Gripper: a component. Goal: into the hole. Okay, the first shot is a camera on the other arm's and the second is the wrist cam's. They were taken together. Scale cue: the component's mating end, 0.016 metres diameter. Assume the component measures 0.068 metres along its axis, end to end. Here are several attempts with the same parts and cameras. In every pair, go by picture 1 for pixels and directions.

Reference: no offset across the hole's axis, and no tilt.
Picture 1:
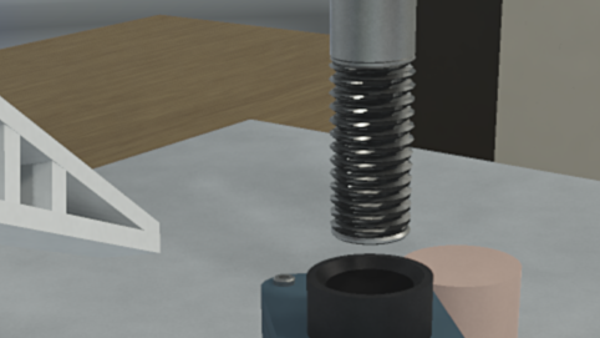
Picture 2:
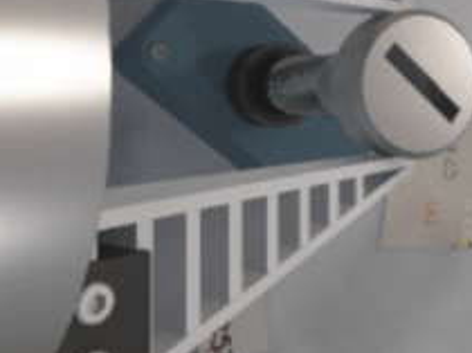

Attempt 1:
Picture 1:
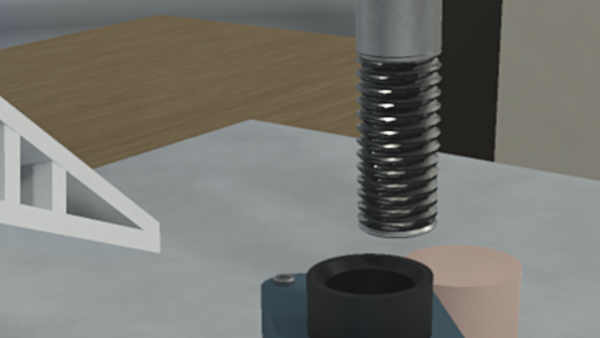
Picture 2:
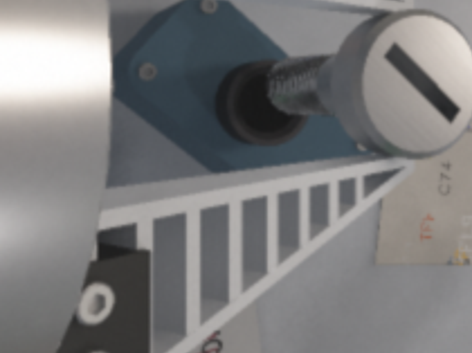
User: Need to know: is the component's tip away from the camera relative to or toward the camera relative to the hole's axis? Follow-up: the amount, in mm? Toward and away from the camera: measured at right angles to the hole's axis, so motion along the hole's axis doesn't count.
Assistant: away, 2 mm

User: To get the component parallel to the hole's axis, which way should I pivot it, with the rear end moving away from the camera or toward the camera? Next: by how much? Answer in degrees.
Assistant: away, 1 deg

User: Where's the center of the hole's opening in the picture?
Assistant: (369, 274)

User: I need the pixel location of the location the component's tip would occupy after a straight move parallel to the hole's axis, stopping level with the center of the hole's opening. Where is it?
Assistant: (396, 271)

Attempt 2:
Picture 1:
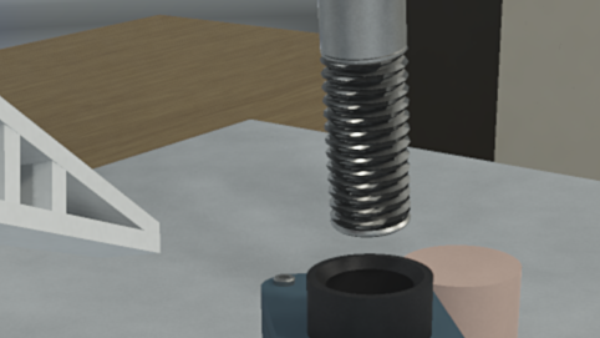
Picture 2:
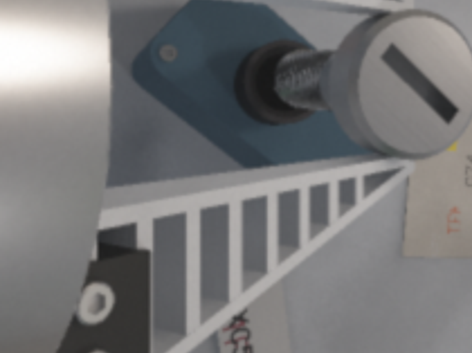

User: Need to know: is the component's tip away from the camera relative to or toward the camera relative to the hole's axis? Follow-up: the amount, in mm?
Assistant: 0 mm

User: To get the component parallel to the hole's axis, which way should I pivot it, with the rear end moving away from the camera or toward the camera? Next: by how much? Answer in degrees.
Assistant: away, 6 deg

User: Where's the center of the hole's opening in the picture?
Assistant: (369, 274)

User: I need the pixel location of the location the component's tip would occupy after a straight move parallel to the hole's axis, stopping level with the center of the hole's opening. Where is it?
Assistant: (370, 275)

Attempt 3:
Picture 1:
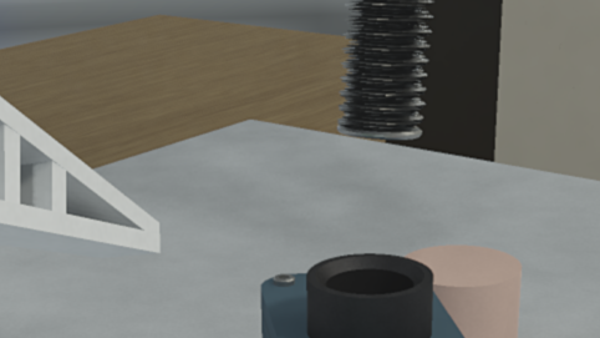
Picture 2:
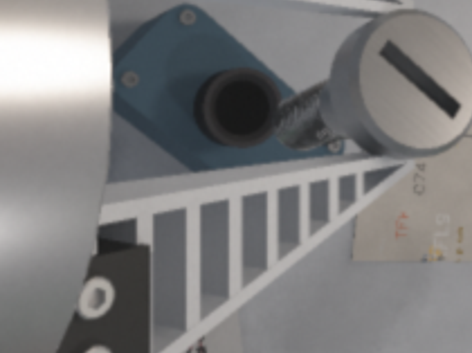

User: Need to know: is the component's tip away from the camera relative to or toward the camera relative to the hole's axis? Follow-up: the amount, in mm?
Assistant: toward, 7 mm

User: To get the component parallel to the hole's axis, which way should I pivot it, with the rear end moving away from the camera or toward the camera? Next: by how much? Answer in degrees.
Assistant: toward, 7 deg

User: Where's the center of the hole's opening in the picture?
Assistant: (369, 274)

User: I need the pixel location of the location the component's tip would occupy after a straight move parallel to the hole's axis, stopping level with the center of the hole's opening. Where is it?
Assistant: (376, 287)

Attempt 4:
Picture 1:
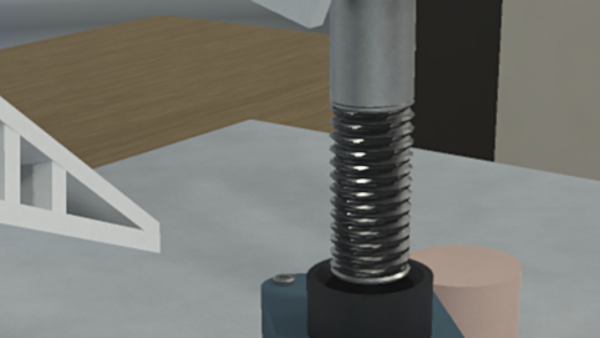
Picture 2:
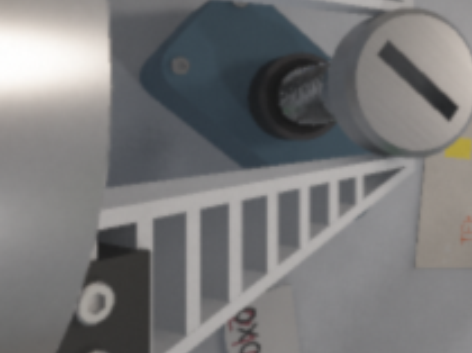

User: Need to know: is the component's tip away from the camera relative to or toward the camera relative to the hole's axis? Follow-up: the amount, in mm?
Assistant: 0 mm

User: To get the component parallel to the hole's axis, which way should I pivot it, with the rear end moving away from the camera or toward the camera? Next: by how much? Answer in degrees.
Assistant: 0 deg

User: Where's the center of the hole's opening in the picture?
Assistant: (369, 274)

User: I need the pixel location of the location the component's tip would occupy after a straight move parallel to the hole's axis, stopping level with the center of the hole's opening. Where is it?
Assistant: (369, 274)

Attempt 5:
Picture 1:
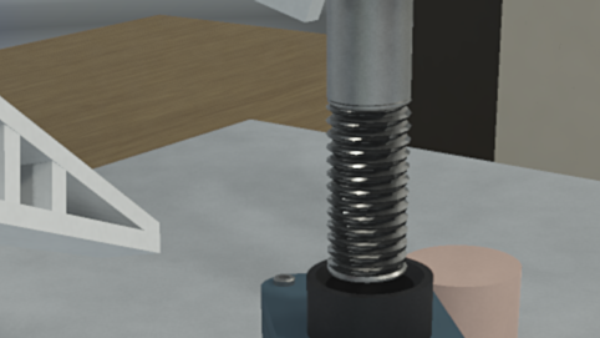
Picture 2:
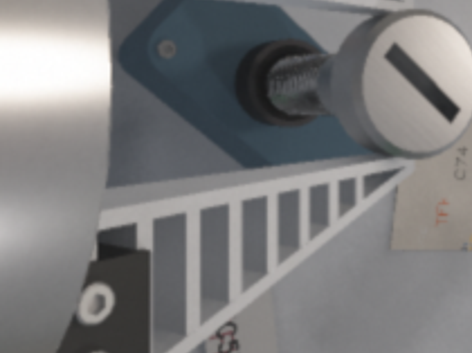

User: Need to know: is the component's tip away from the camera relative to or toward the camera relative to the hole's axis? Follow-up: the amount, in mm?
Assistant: 0 mm

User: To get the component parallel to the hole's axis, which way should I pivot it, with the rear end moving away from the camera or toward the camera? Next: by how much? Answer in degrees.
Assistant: 0 deg

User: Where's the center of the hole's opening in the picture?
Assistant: (369, 274)

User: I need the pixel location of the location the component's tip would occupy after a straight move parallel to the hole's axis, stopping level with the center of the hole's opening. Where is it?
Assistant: (366, 275)
